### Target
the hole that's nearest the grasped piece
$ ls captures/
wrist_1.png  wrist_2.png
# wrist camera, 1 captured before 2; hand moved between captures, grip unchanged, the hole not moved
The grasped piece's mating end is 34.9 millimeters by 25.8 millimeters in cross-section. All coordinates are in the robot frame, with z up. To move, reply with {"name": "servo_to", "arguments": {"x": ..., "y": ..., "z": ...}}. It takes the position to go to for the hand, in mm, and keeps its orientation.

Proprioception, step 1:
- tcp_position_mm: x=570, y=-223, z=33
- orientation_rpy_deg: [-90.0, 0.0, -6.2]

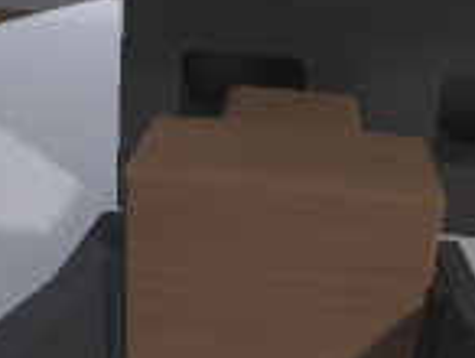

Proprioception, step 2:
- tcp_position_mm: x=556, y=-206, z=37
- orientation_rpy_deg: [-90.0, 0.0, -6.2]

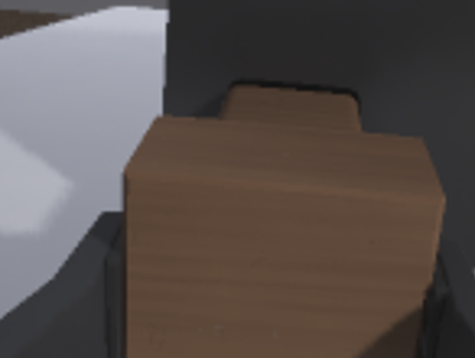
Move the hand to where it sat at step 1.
{"name": "servo_to", "arguments": {"x": 570, "y": -223, "z": 33}}
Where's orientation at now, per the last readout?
[-90.0, 0.0, -6.2]
